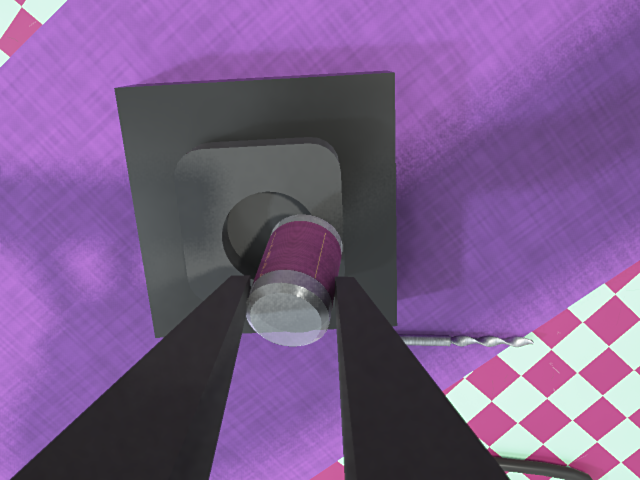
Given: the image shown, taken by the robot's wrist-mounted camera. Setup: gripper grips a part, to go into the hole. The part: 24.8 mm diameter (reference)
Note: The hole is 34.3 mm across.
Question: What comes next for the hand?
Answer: Tilt the part's back end 5° to the right and 18° toward the viewer, pivoting on its leading end. Shift the part 1.28 cm to the left and 0.36 cm away from the viewer. Then push it straight in.
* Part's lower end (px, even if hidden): x=307, y=241
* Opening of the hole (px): x=270, y=238
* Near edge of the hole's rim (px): x=277, y=192
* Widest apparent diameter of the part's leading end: 61 px
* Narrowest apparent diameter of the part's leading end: 48 px
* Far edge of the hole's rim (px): x=263, y=282
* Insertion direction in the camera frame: [0.00, -0.32, 0.95]
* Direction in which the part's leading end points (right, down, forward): [0.14, -0.58, 0.80]
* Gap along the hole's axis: 0.79 cm
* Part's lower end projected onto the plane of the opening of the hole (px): x=307, y=234
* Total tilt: 19°
